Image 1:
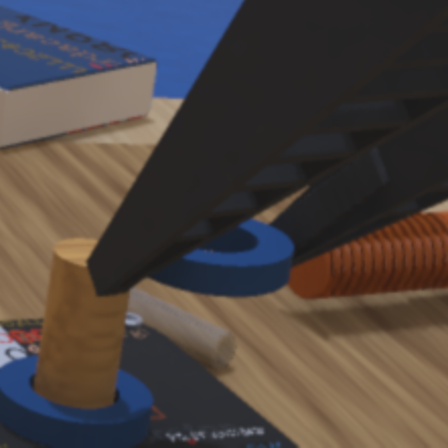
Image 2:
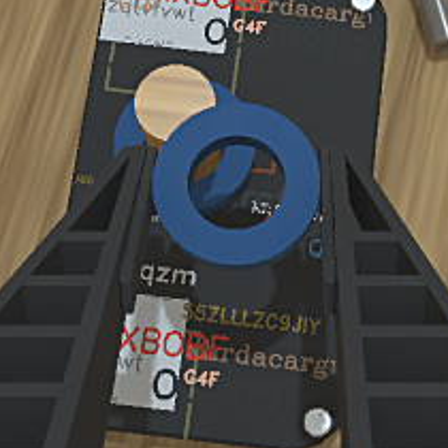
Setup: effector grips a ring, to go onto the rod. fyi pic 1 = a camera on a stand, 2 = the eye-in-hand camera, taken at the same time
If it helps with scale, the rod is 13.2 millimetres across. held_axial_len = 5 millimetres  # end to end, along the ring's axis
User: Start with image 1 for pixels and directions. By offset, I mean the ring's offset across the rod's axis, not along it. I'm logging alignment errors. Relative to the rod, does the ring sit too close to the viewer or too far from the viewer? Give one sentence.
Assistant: It sits too close to the viewer.
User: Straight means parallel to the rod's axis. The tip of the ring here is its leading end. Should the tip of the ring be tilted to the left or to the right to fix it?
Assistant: The tip should be tilted to the left.
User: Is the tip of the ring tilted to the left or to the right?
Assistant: The tip is tilted to the right.
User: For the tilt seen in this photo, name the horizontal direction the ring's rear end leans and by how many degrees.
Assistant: Left, 2°
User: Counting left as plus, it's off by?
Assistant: -18.0 mm
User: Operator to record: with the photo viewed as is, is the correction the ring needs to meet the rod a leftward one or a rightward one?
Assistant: Leftward
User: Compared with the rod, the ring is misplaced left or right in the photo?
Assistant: Right
